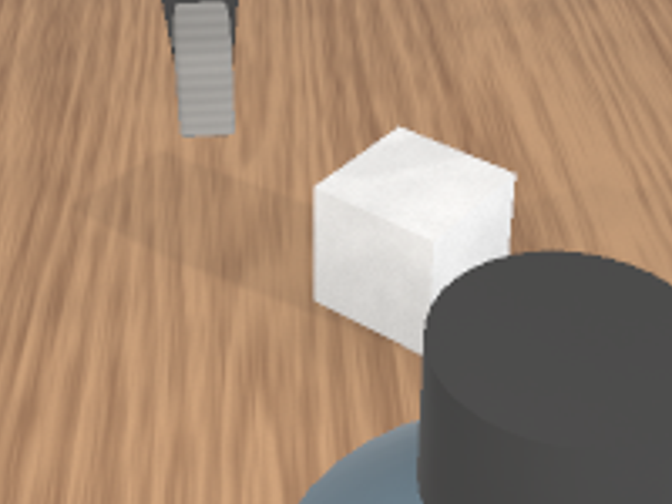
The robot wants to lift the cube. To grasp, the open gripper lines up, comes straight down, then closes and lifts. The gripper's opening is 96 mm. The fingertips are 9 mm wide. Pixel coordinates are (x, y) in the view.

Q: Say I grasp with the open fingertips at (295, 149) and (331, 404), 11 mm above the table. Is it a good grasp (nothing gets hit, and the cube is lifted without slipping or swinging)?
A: No.
